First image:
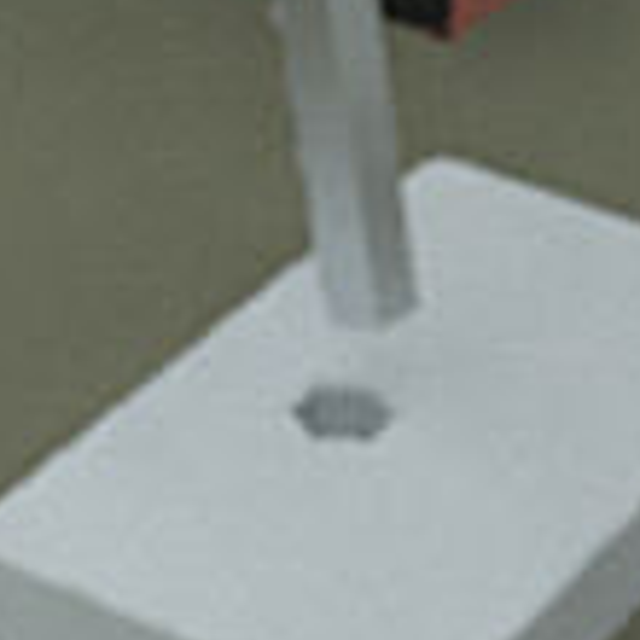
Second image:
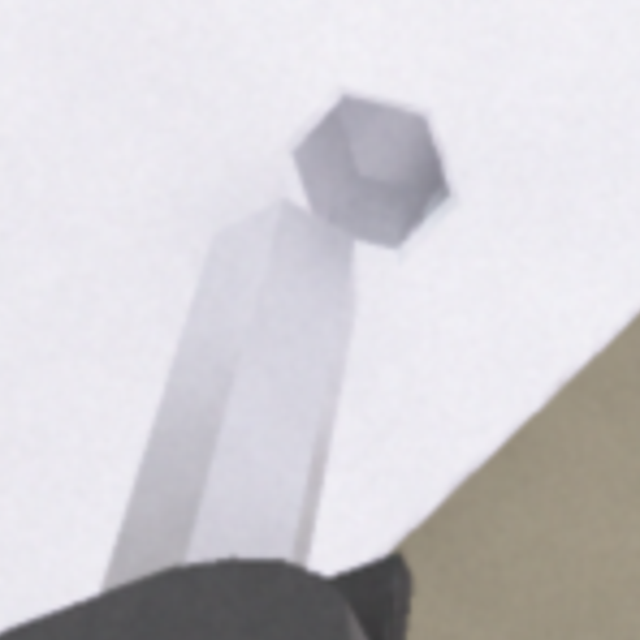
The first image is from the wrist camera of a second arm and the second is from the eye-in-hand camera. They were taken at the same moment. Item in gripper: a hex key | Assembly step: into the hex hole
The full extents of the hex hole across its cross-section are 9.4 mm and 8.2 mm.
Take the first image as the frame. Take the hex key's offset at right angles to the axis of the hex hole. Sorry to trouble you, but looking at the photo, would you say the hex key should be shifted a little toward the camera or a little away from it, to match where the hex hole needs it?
toward

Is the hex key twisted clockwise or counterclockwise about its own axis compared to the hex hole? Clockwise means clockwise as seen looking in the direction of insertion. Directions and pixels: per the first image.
clockwise

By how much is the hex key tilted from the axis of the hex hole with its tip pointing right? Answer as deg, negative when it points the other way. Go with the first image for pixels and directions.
9

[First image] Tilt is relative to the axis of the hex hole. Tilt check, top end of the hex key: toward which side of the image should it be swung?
Right

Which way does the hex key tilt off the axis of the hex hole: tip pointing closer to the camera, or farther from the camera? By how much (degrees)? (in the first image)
0°
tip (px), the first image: [371, 308]
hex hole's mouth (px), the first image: [343, 408]
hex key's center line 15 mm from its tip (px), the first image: [348, 157]
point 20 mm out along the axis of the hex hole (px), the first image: [351, 209]
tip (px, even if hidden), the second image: [285, 271]
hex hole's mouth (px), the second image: [368, 177]
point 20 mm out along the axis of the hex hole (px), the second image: [275, 304]
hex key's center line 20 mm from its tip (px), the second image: [246, 425]
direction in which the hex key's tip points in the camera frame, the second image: [0.12, -0.54, 0.83]
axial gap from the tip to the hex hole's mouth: 8.4 mm
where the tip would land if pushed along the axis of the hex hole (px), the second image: [323, 220]
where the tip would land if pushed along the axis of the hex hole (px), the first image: [368, 388]

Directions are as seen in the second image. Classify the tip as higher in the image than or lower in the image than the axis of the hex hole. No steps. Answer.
lower

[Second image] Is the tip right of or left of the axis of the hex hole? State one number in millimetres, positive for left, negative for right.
2.5

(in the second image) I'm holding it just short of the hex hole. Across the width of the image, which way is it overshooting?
To the left.
